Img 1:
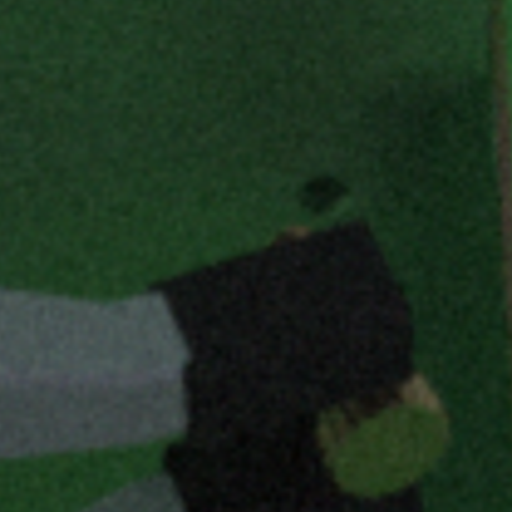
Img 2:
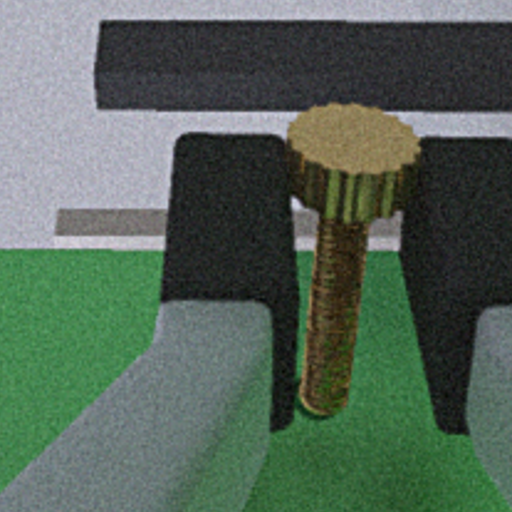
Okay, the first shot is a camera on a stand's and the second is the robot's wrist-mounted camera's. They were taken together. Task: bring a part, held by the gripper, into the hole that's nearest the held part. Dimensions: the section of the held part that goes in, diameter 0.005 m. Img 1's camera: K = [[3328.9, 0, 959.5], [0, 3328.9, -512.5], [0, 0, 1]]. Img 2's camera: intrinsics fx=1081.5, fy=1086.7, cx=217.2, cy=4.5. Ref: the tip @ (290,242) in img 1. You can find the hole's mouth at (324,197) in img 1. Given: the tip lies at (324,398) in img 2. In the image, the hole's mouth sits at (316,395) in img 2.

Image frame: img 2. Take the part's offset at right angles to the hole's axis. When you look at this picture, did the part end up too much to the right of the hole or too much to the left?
right
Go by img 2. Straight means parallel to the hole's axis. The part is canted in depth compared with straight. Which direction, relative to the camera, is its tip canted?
Toward the camera
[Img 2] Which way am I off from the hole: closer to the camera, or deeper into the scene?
Closer to the camera.
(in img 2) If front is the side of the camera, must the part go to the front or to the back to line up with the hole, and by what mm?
To the back, 3 mm.
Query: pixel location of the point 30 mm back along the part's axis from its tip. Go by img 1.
(389,446)
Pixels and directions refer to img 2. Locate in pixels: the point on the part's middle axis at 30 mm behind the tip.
(352,142)
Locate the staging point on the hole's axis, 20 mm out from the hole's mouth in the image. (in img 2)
(331,296)
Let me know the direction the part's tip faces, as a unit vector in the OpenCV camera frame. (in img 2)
[-0.05, 0.91, 0.42]
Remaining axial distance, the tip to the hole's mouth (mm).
6 mm
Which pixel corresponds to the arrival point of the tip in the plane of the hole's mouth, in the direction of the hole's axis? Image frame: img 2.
(319,426)
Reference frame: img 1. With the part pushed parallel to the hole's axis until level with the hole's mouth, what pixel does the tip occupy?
(291,201)
